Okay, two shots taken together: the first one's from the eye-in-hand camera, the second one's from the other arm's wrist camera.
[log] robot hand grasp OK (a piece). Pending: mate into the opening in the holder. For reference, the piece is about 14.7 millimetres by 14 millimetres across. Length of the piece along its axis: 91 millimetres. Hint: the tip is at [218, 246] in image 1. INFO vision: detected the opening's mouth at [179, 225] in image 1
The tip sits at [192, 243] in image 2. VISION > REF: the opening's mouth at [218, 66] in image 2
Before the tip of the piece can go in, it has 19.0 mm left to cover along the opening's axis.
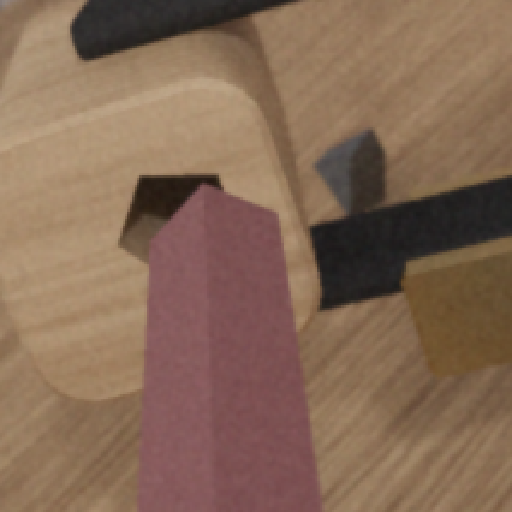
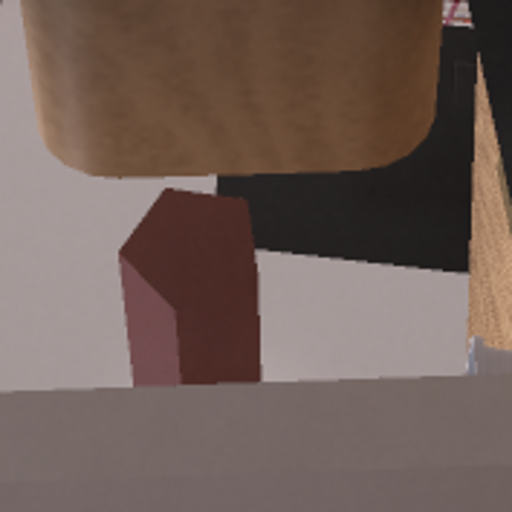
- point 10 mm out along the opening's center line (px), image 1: [179, 256]
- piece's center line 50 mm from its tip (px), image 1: [231, 479]
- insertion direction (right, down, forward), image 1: [-0.02, -0.29, 0.96]
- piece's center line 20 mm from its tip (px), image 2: [200, 361]
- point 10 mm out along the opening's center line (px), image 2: [221, 136]
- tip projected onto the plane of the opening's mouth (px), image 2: [185, 111]
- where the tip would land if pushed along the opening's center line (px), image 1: [215, 187]
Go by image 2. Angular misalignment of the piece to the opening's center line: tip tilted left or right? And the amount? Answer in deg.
0°
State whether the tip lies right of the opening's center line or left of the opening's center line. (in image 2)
left
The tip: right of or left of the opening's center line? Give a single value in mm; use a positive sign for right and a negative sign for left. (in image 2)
-3.5
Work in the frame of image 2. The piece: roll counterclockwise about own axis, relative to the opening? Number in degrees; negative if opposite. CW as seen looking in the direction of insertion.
-23
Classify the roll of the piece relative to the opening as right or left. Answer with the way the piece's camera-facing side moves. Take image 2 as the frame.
right
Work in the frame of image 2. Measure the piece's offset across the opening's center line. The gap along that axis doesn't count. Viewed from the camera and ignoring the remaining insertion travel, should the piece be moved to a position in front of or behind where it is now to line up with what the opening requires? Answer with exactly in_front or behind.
behind
